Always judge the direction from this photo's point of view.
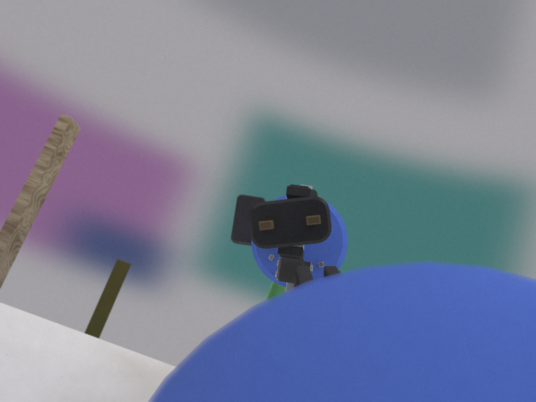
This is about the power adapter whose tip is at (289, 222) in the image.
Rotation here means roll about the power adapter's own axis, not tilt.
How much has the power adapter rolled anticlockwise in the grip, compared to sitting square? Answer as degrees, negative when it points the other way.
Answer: 14
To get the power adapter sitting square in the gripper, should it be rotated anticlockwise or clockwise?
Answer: clockwise
